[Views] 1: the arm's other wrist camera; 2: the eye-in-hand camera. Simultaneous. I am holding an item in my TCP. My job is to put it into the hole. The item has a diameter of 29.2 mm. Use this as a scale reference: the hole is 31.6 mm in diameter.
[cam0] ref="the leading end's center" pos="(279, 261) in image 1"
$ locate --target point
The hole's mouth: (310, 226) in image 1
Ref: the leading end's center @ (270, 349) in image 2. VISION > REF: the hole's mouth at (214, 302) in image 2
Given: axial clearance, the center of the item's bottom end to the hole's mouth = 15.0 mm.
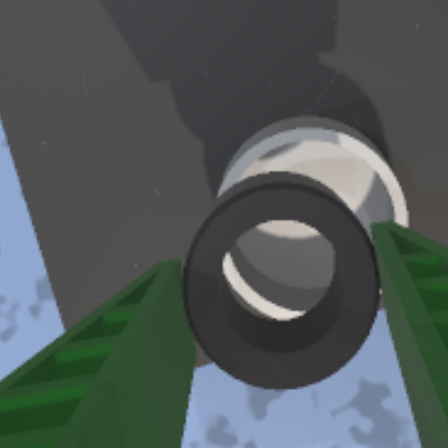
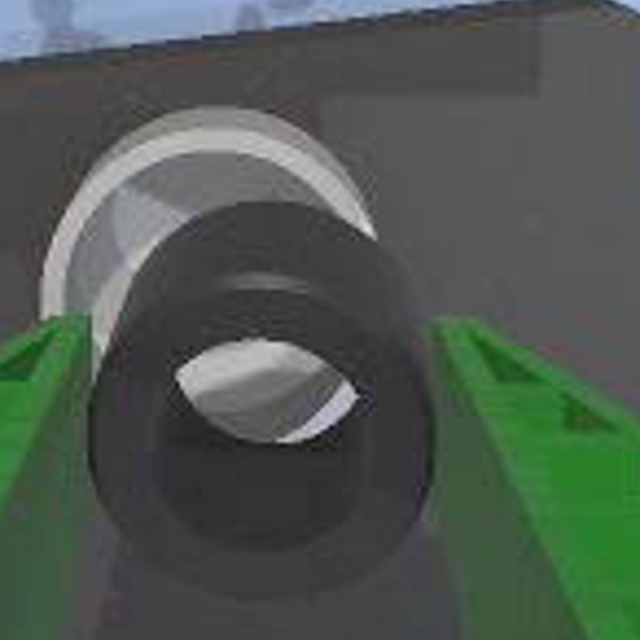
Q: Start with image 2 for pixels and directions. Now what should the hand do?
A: Swing the item's tail end 3 degrees right and 7 degrees towards the camera, pivoting on its leading end. Shift the item 5.8 mm left. Then slide it straight in.
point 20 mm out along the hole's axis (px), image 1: (314, 264)
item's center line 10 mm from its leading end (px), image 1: (280, 274)
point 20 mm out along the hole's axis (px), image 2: (206, 371)
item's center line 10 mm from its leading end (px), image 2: (264, 403)
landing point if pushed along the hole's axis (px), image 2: (270, 300)
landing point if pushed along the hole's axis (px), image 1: (279, 233)
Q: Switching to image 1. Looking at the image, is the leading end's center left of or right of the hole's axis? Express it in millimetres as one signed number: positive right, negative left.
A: -5.7
